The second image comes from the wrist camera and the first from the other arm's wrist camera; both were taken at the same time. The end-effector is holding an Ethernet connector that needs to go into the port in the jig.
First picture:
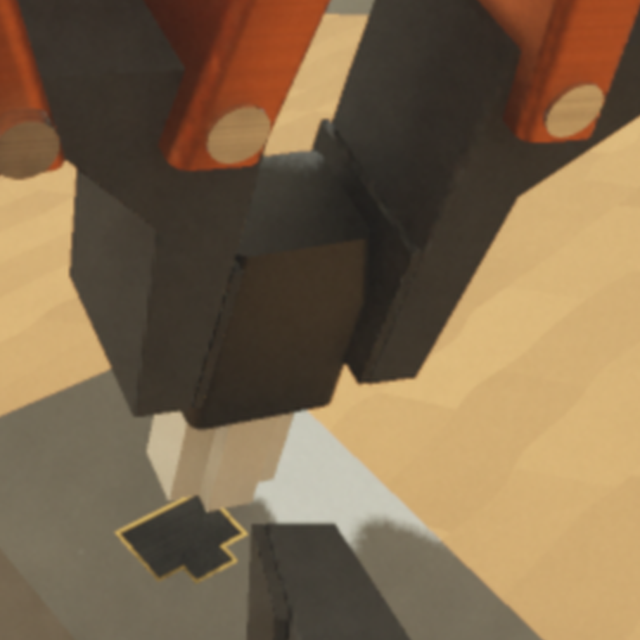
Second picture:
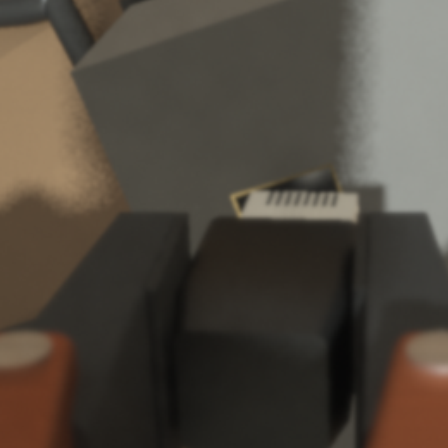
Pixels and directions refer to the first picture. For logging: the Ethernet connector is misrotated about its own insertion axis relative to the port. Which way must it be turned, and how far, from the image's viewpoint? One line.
counterclockwise 19 degrees
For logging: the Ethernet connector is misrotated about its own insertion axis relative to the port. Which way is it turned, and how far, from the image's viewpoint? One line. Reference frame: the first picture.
clockwise 19 degrees
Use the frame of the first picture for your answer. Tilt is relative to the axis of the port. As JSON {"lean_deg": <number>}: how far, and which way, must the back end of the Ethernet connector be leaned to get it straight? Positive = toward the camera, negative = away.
{"lean_deg": -3}
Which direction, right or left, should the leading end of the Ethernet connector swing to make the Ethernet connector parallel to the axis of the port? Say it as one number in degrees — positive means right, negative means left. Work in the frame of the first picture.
-3
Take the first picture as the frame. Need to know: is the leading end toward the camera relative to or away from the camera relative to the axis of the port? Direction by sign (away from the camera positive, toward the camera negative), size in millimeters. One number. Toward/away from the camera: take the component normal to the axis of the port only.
+3
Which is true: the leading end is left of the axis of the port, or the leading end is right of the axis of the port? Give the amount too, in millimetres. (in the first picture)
Right, 1 mm
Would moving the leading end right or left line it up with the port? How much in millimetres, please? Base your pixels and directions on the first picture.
Left, 1 mm
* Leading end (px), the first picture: [209, 467]
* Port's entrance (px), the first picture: [181, 533]
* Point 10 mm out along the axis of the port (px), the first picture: [202, 472]
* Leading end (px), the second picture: [305, 219]
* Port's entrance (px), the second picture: [291, 207]
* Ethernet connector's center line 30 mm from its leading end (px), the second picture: [263, 360]
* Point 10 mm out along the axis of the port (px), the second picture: [285, 242]
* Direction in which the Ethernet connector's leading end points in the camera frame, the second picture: [0.06, -0.37, 0.93]
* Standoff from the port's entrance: 8 mm
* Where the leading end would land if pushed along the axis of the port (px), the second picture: [309, 192]
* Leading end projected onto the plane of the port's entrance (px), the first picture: [193, 516]
